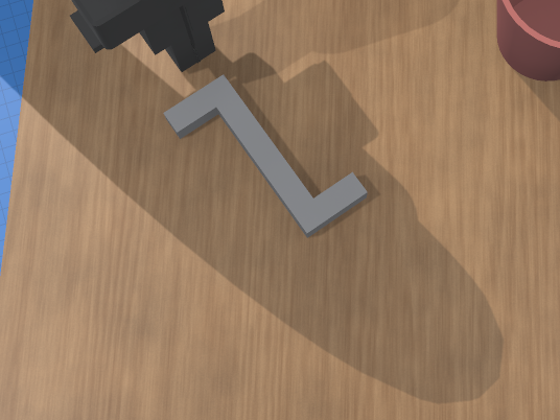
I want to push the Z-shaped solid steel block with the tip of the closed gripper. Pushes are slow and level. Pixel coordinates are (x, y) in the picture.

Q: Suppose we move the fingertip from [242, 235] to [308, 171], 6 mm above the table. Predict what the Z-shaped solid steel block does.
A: It slides, and turns counterclockwise by about 30° (seen from above).
